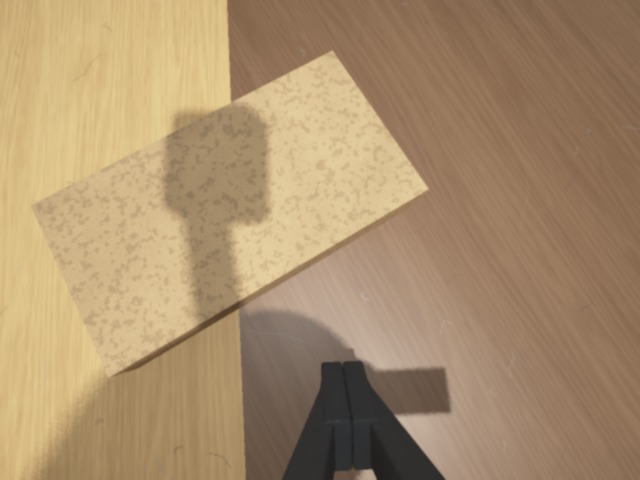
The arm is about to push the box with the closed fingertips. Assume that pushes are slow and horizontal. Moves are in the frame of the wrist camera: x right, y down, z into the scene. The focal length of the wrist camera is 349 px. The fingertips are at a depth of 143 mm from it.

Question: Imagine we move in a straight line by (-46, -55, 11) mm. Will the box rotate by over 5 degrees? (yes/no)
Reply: yes
